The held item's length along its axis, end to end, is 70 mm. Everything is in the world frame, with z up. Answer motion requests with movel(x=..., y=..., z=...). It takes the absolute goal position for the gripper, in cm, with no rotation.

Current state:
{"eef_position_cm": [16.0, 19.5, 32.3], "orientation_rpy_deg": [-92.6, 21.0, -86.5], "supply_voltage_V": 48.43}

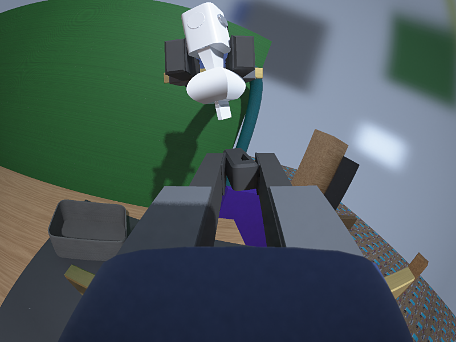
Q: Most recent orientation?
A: [-92.6, 21.0, -86.5]
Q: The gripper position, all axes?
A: [16.0, 19.5, 32.3]
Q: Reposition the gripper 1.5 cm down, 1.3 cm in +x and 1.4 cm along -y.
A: movel(x=17.3, y=18.1, z=30.8)
